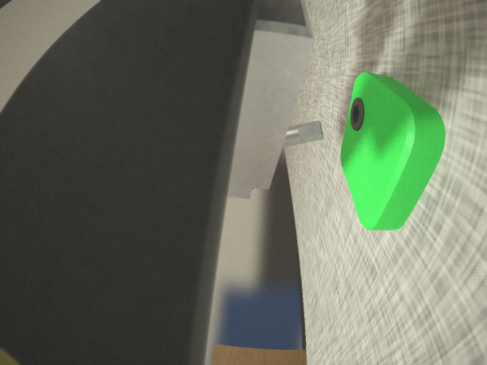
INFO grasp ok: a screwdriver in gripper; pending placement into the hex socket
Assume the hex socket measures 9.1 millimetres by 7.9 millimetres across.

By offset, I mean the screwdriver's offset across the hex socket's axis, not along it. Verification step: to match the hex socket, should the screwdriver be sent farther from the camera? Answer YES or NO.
YES

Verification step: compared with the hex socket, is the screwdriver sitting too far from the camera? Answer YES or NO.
NO

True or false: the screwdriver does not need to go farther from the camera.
False

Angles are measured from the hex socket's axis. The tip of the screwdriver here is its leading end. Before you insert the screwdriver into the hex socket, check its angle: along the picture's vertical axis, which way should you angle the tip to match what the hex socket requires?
Down

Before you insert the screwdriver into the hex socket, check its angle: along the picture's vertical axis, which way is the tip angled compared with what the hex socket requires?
Up

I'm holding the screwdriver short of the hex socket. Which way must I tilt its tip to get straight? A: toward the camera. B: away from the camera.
B

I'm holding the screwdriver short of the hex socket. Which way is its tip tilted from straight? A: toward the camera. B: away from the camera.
A

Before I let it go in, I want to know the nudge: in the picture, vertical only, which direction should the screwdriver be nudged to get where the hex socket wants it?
Up

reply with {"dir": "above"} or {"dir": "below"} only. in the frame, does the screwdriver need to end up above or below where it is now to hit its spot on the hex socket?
{"dir": "above"}

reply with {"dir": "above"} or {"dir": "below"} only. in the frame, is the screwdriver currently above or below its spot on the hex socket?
{"dir": "below"}
